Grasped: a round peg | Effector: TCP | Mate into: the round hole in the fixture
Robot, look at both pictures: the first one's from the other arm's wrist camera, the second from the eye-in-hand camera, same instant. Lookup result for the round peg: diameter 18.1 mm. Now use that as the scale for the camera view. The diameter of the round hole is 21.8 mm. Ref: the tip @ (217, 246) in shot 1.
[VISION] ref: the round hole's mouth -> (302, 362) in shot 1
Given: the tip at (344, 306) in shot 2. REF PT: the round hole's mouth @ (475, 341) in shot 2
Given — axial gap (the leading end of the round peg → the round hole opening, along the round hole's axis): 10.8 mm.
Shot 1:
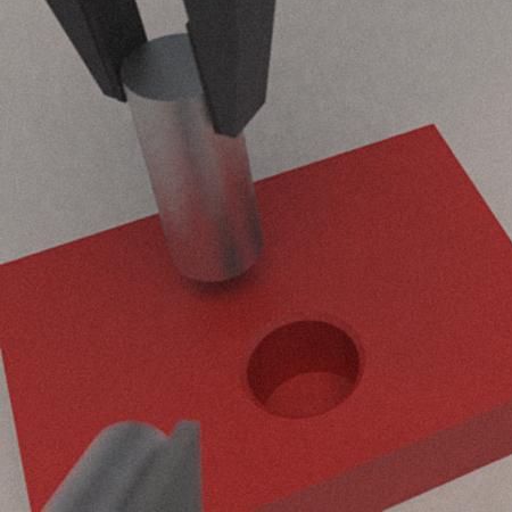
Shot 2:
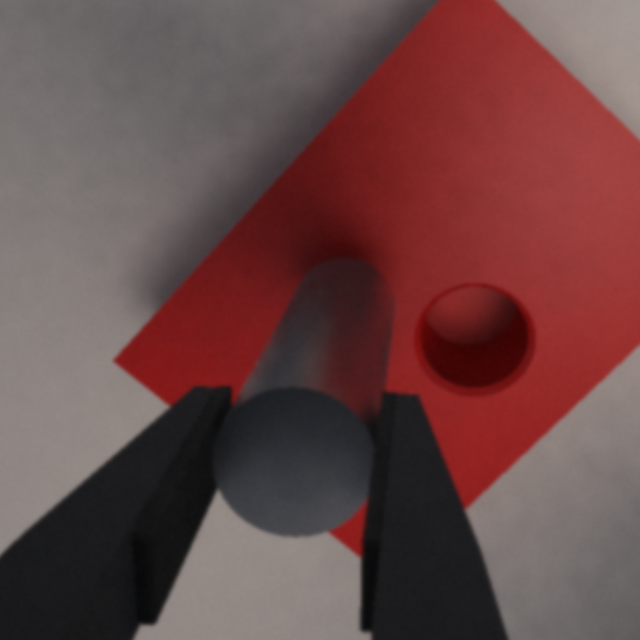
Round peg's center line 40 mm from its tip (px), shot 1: (182, 92)
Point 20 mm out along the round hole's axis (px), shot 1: (289, 300)
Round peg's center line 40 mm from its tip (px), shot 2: (304, 433)
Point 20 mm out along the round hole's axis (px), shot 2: (482, 395)
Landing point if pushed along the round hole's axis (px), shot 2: (352, 283)
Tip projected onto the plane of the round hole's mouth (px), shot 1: (226, 279)
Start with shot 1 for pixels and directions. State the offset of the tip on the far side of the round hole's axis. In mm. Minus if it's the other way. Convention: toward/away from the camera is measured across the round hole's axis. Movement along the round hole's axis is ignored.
+25
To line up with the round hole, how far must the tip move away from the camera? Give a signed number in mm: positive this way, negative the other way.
-25
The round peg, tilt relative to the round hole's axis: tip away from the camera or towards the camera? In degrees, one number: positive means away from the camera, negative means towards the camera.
-1
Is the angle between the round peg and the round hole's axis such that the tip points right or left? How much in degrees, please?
Left, 2°
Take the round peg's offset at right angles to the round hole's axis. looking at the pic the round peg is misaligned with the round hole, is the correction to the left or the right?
to the right
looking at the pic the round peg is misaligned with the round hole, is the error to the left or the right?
to the left
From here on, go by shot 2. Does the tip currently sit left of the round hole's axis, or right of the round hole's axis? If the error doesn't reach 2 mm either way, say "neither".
Left
